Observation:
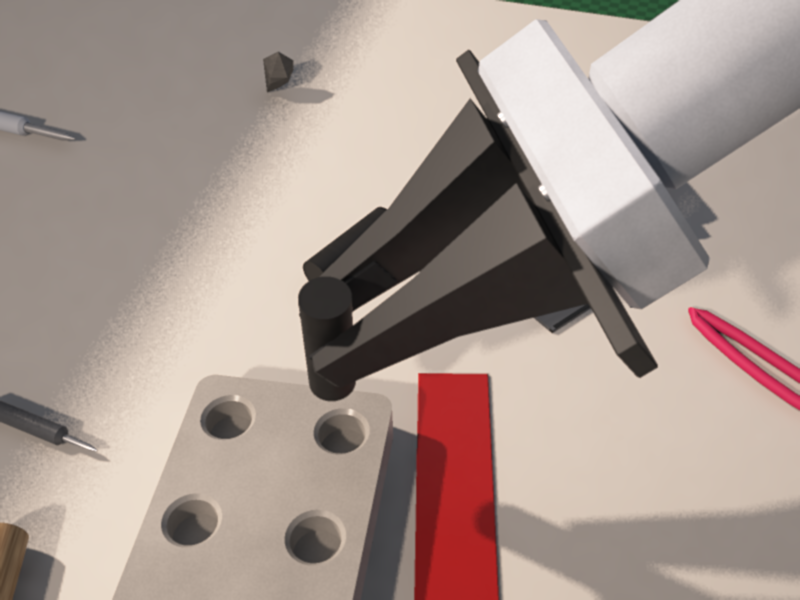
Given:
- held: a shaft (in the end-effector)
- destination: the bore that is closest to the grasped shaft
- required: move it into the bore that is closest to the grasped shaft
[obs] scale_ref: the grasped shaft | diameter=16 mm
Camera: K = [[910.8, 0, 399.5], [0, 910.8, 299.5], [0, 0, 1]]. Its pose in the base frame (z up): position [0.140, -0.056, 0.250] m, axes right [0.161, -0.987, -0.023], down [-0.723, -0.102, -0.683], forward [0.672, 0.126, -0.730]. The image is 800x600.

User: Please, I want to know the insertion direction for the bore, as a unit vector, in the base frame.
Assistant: [0.00, 0.00, -1.00]
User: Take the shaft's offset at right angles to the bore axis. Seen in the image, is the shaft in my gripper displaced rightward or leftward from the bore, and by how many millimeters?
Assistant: Leftward, 1.0 mm
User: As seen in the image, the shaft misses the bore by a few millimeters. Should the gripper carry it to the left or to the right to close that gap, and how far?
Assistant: To the right, 1.0 mm
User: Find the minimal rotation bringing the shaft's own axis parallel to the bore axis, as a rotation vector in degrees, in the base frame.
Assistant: [-3, 6, 0]
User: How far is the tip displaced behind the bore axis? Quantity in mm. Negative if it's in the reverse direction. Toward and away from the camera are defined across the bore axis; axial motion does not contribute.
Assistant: 0.5
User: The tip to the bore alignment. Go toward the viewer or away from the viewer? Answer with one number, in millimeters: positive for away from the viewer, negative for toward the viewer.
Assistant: -0.5
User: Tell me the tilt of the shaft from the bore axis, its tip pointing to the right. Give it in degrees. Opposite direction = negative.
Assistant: -1
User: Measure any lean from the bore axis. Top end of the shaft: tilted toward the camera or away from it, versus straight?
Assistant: Toward
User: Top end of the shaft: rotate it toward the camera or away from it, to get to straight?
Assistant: Away
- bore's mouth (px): (341, 431)
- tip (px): (332, 381)
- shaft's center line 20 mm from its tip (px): (329, 347)
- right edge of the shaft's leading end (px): (356, 378)
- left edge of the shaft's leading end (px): (308, 383)
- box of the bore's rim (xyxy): [317, 411, 365, 451]
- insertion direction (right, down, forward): [0.02, 0.68, 0.73]
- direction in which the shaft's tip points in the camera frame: [-0.01, 0.60, 0.80]
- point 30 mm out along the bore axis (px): (335, 379)
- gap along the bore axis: 28.8 mm
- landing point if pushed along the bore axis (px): (338, 430)
